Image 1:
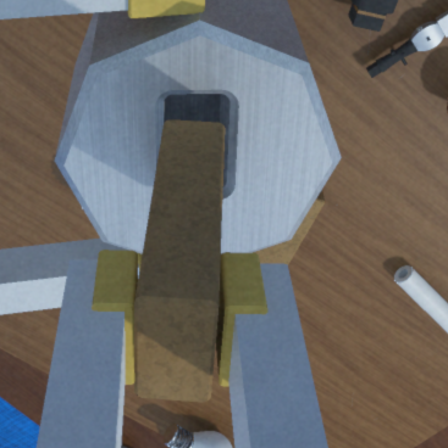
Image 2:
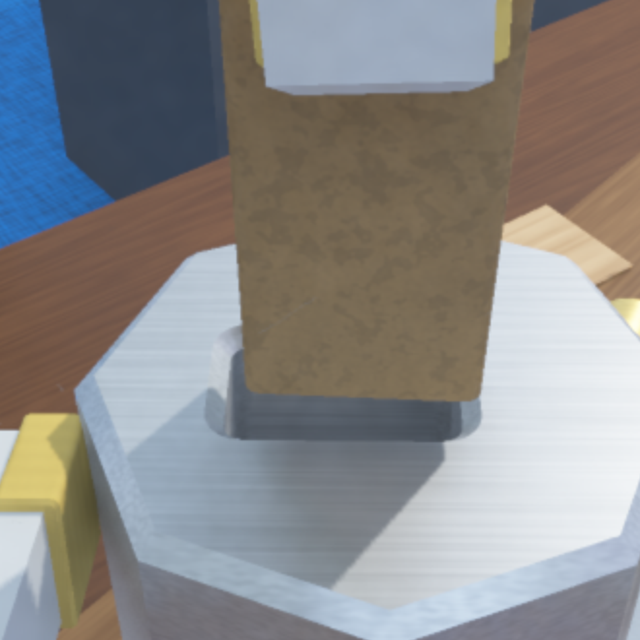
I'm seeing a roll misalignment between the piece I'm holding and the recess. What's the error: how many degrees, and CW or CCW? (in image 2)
2° CW
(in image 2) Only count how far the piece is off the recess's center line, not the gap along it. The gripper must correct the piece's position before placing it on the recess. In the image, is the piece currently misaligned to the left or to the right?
To the right
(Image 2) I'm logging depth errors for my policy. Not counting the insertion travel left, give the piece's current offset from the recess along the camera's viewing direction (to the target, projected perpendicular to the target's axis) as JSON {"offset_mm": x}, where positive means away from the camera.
{"offset_mm": -1.2}
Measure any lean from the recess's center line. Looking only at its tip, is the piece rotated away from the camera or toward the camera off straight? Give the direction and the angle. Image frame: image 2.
Away from the camera, 4°
